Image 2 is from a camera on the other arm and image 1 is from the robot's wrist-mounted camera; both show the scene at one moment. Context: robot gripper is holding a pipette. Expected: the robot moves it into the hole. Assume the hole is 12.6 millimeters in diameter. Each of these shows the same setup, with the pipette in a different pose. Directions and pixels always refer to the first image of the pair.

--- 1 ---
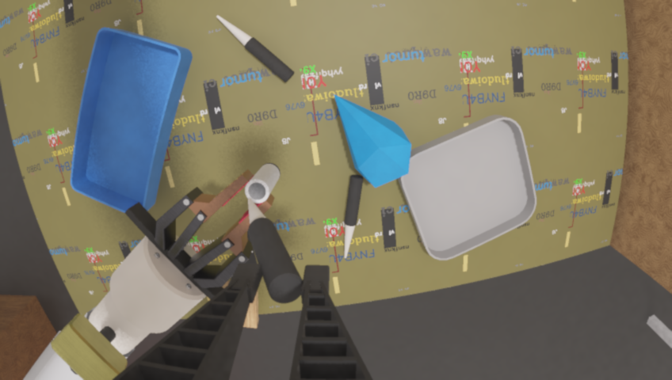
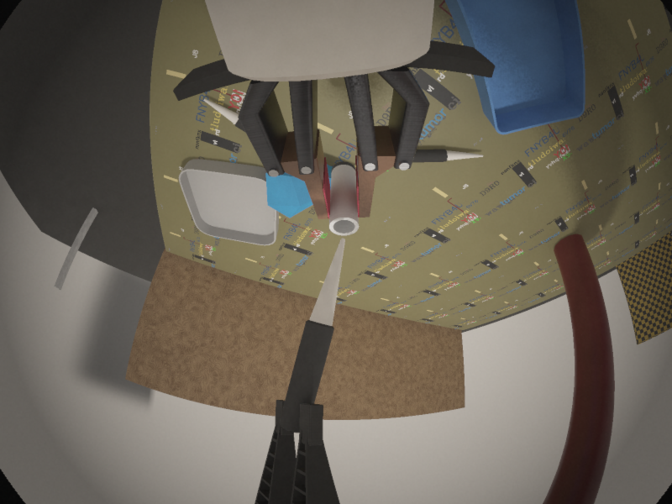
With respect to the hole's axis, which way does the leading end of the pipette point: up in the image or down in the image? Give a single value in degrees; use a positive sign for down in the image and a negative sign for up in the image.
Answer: -2

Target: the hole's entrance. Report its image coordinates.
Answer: (257, 191)

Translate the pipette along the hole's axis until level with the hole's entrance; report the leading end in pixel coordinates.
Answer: (253, 195)

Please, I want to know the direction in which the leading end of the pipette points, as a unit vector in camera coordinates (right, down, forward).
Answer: [-0.36, -0.31, 0.88]

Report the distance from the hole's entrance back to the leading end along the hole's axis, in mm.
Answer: 11.2

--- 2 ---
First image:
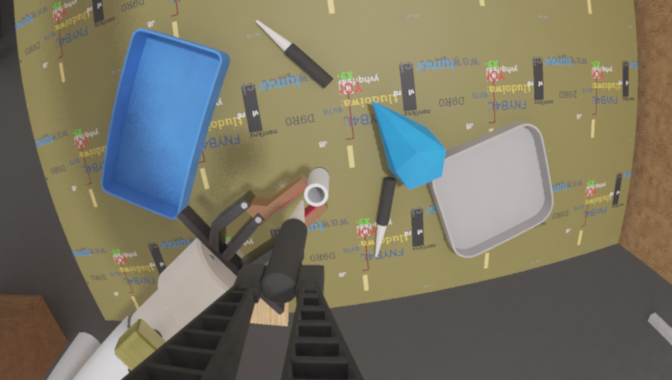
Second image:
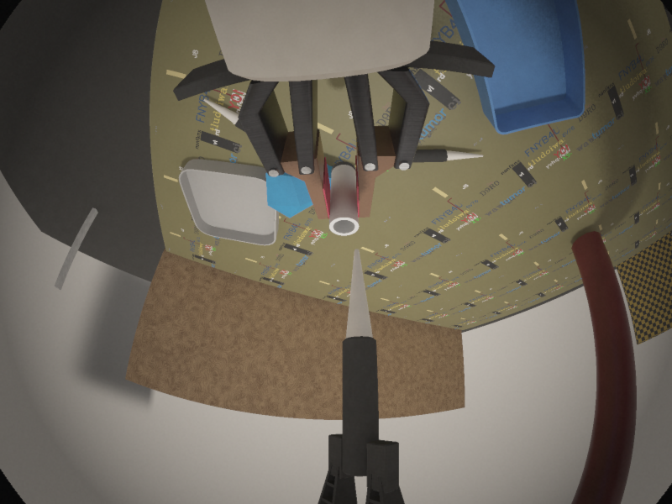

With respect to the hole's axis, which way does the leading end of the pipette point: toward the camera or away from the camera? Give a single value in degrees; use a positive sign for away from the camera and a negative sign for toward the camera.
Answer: 0

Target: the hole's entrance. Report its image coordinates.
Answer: (316, 195)

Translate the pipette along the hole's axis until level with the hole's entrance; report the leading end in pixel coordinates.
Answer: (304, 192)

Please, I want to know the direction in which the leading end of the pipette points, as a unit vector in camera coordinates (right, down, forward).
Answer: [0.00, -0.30, 0.95]

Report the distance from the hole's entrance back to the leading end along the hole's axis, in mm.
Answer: 19.6

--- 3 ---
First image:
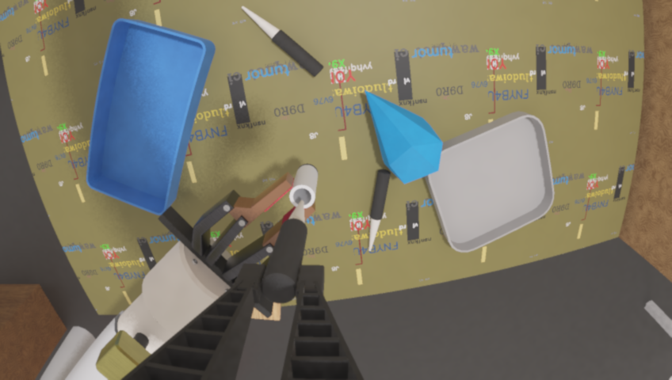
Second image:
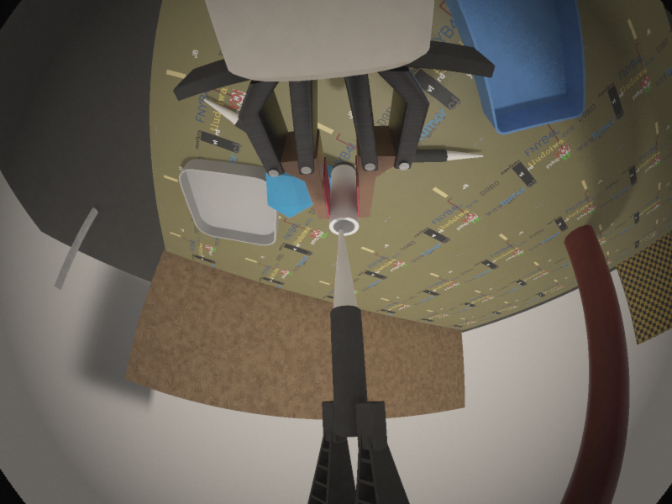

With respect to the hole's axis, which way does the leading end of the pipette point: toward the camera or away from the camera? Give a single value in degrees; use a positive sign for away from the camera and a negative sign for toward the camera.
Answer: 3

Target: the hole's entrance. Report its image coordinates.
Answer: (302, 196)

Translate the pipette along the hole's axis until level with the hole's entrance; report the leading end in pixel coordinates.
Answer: (302, 199)

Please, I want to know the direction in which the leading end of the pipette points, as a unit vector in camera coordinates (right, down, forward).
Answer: [0.00, -0.30, 0.95]

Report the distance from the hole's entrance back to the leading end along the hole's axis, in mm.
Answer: 3.7

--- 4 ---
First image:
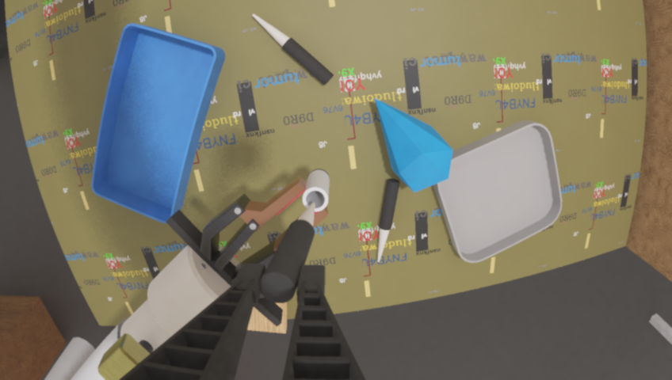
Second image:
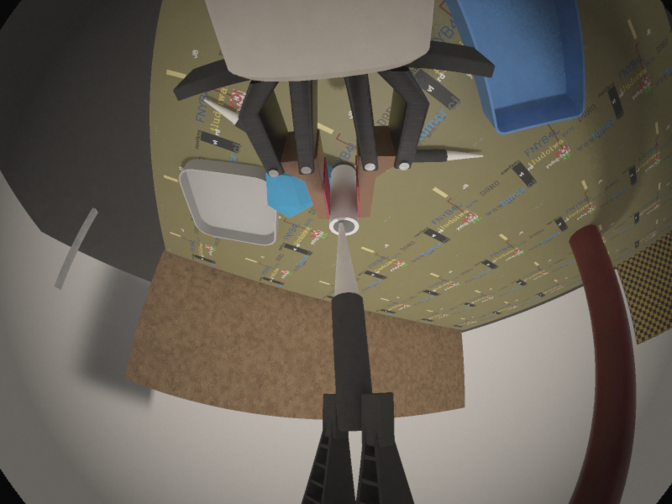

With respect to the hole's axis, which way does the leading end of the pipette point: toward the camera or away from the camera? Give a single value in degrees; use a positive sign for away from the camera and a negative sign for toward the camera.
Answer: 0

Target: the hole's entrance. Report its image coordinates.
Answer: (315, 199)

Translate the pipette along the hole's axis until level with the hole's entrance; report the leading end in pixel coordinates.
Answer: (313, 204)

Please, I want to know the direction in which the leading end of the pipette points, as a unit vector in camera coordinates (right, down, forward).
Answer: [0.08, -0.28, 0.96]

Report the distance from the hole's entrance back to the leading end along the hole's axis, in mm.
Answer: 0.2

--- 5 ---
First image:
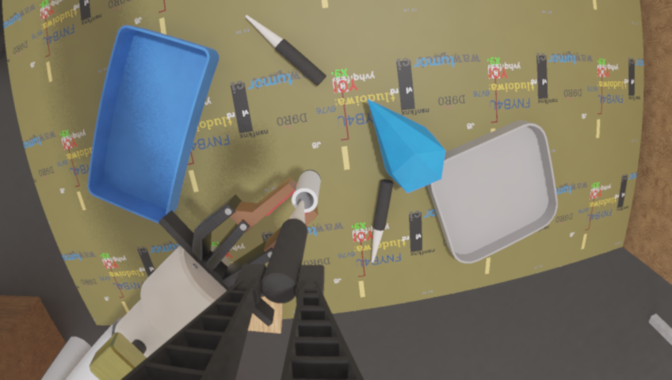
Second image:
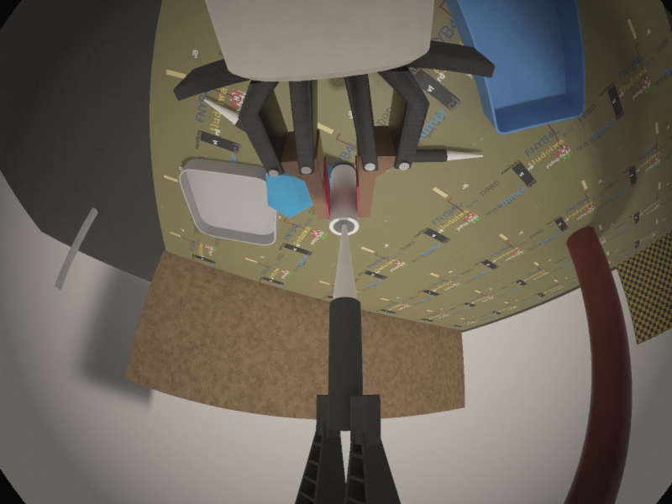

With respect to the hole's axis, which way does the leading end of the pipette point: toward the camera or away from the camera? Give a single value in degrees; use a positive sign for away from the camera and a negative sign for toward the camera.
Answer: 0

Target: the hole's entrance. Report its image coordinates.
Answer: (304, 200)

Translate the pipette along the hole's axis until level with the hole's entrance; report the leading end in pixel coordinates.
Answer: (302, 201)

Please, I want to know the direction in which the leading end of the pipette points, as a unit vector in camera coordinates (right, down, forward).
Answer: [0.00, -0.30, 0.95]

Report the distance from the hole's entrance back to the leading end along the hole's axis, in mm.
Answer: 0.5
